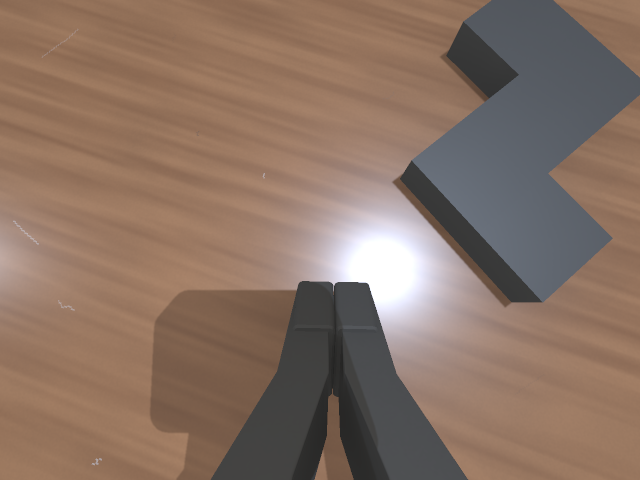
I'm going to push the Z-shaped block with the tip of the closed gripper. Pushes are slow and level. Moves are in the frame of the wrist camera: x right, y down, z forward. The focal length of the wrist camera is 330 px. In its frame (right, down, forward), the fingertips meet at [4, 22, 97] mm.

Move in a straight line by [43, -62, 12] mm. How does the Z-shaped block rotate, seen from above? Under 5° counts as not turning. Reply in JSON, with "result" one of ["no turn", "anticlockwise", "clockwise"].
{"result": "clockwise"}

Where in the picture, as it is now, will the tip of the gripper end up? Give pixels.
[461, 118]

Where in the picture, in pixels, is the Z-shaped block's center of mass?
[518, 134]
